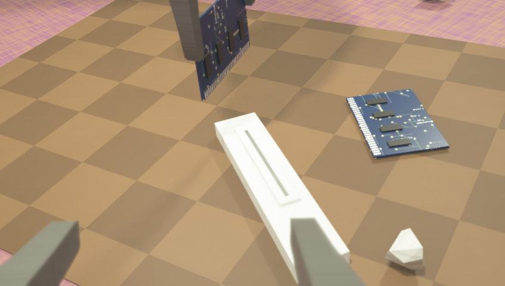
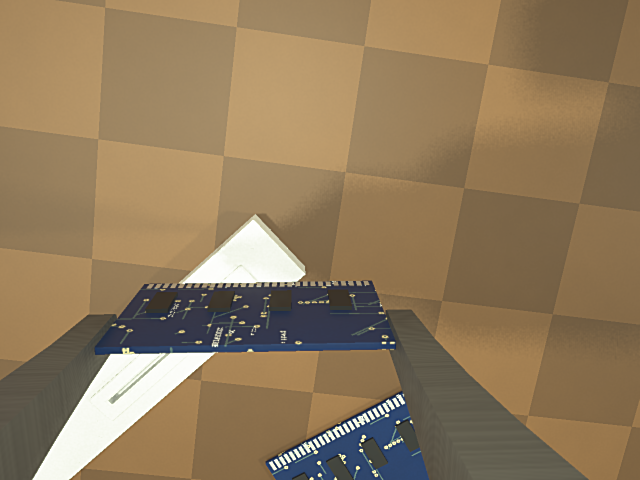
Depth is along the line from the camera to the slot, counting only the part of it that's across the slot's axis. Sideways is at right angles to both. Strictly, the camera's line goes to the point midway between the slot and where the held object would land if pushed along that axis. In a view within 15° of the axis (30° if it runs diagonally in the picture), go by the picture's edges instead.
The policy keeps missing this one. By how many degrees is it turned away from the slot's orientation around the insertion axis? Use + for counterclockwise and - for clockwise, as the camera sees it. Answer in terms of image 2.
-42°
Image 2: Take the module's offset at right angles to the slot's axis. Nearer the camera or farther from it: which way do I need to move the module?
Farther from it.
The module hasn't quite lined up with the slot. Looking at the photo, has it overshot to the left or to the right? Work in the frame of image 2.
It has overshot to the right.
